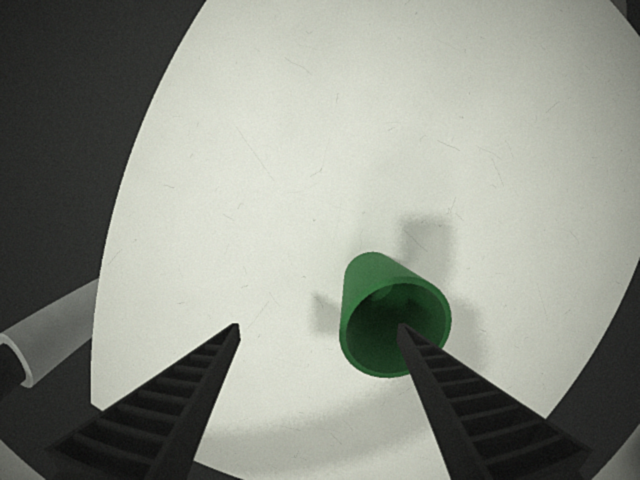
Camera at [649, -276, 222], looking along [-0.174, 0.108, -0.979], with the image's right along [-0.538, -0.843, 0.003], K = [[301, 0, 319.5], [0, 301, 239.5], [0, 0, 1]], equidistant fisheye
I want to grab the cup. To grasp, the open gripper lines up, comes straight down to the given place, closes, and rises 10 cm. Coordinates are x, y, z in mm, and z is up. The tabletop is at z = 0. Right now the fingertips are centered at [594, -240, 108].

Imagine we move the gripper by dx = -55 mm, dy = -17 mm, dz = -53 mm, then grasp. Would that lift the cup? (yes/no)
no

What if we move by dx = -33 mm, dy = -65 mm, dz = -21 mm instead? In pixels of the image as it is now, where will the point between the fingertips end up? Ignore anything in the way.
[457, 296]

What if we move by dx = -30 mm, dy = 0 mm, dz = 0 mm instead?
[353, 379]
